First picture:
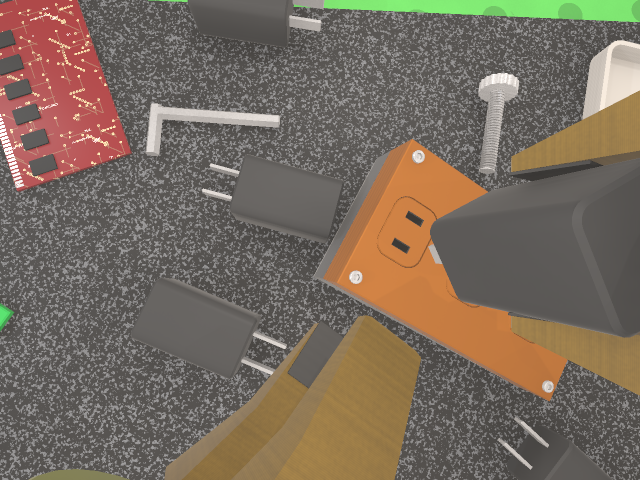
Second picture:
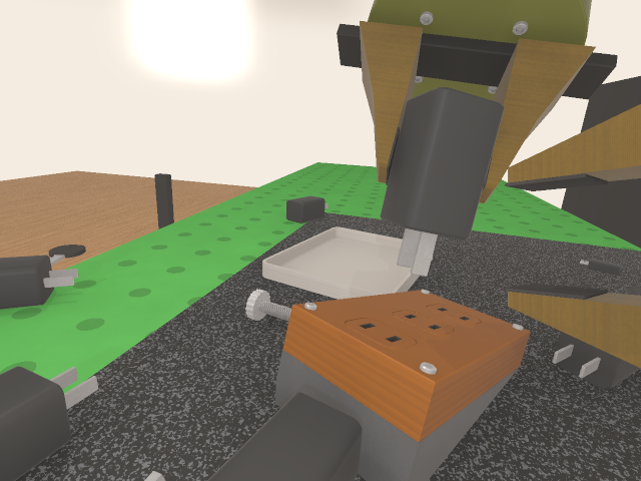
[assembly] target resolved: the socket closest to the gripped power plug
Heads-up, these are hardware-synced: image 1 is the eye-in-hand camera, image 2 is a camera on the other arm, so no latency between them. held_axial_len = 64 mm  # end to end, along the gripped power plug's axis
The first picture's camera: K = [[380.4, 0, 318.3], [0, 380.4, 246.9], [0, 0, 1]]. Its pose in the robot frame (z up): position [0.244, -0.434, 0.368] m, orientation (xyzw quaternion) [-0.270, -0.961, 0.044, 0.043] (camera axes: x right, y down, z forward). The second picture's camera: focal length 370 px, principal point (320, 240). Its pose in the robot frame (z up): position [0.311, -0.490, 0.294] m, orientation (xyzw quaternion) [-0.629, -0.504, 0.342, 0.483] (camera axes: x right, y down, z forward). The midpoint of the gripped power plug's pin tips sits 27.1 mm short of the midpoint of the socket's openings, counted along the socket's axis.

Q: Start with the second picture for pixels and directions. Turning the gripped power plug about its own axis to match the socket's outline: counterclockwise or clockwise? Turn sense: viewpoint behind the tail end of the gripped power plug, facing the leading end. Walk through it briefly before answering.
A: Across its leading end, its midline runs from (403, 269) to (418, 271)
Matched to the socket, that would run from (406, 270) to (414, 270)
So it's rolled about 35° clockwise
Final answer: Counterclockwise

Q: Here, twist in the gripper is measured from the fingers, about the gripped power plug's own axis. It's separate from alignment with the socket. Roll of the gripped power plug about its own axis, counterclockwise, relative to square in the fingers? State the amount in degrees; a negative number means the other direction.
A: +26

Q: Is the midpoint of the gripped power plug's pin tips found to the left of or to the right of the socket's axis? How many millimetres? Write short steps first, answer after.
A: Leading end at (410, 270), socket at (380, 332)
Gap along the axis ≈ 27.1 mm
Pushed straight in, it lands at (394, 335)
Its miss has a component of 14.2 px right
Scale that way ≈ 2.58 px/mm
Offset = 14.2 / 2.58 = 5.5 mm
Final answer: Right, 5.5 mm

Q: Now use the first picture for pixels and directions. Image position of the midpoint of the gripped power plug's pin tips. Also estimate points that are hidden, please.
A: (448, 245)

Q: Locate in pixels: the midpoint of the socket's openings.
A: (407, 232)

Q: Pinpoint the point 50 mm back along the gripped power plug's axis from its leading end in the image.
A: (583, 244)

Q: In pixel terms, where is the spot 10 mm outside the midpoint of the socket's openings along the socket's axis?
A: (420, 231)

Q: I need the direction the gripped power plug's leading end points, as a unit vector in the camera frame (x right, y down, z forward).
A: [-0.25, 0.00, 0.97]

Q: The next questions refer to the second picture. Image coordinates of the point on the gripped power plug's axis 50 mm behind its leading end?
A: (443, 140)

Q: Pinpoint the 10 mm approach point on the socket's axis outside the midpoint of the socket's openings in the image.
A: (386, 308)

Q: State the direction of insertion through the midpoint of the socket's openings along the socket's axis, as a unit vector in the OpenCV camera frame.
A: [-0.21, 0.97, 0.14]

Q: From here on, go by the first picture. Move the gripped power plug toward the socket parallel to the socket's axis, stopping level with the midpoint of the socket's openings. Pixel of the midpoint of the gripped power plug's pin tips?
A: (409, 245)

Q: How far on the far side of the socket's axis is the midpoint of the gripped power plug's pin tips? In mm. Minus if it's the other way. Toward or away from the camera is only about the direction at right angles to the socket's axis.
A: +0.5
